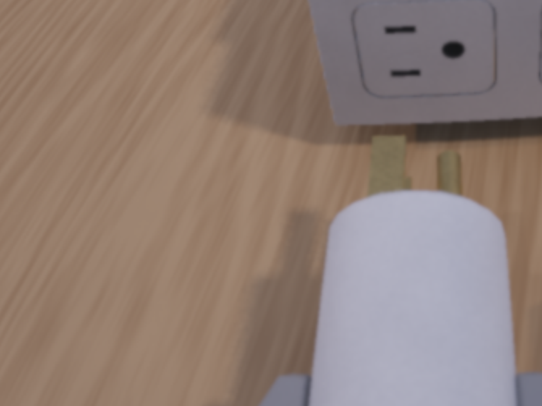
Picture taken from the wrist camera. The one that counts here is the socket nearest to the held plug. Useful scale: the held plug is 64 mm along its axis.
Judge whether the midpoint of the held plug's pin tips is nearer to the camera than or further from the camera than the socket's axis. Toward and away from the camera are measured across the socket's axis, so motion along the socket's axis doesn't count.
further
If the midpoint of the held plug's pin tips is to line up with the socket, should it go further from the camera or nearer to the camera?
nearer
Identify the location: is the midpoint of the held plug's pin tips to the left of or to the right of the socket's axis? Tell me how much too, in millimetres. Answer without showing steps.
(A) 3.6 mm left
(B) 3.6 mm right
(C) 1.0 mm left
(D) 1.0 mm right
C
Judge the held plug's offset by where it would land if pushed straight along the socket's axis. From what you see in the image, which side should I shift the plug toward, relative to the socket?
The right
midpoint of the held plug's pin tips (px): (419, 157)
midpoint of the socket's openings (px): (426, 51)
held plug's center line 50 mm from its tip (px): (414, 396)
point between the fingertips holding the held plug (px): (413, 384)
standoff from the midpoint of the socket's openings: 25.8 mm
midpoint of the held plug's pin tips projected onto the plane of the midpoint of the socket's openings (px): (421, 69)
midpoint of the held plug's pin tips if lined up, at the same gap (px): (424, 139)
